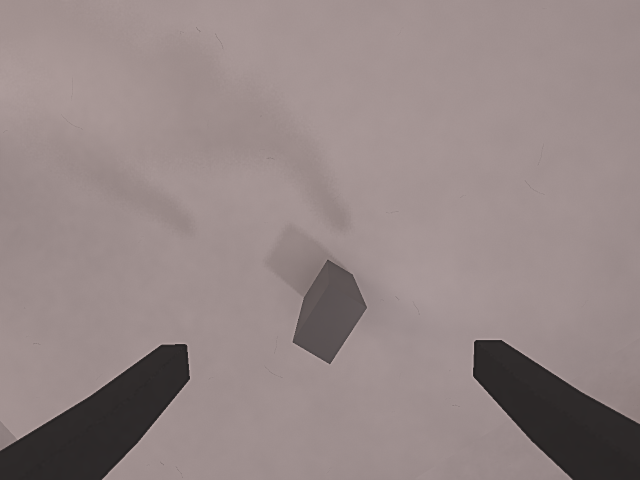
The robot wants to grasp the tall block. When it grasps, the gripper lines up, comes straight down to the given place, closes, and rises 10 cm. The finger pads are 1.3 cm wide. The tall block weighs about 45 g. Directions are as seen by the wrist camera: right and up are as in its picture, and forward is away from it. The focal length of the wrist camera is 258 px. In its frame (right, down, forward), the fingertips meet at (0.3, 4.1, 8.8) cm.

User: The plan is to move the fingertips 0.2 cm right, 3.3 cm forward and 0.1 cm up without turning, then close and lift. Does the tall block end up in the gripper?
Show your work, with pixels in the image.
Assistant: Open fingertips: (228, 326) and (435, 323)
Their height above the table: 7.2 cm
Way in: clear.
Between the pads: nothing. They close 0.5 cm short of it.
Answer: No.

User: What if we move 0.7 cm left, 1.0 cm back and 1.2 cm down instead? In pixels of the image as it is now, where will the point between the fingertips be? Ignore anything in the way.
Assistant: (306, 415)

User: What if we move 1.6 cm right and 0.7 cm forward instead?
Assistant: (371, 351)

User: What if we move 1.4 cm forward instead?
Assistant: (327, 344)

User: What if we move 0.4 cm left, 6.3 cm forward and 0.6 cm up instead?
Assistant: (318, 300)
